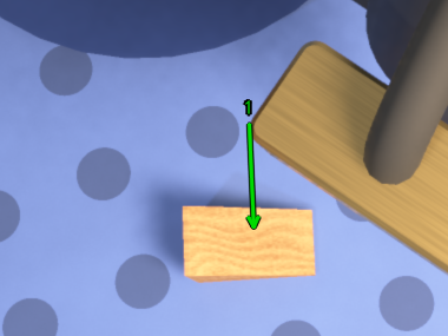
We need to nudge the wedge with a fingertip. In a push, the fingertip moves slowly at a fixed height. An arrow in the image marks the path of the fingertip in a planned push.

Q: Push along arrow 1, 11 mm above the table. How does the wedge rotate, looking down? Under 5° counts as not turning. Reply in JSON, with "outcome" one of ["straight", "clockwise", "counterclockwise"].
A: {"outcome": "clockwise"}
